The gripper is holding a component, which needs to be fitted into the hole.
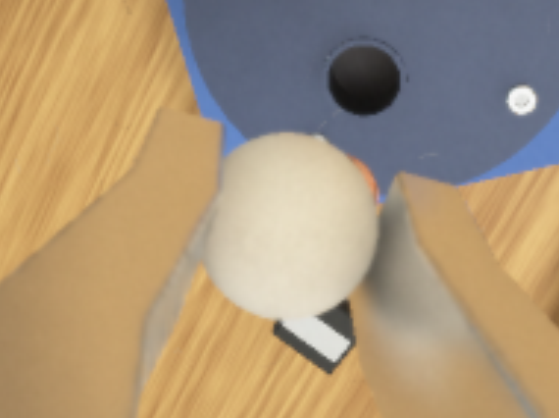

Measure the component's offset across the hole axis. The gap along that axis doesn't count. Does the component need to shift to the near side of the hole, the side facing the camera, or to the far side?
near
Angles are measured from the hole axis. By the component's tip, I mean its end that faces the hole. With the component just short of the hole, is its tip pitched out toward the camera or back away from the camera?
Back away from the camera
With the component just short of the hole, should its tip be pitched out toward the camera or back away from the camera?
Out toward the camera
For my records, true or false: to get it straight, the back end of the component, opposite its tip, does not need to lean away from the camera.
False
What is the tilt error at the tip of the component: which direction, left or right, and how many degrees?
Right, 12°
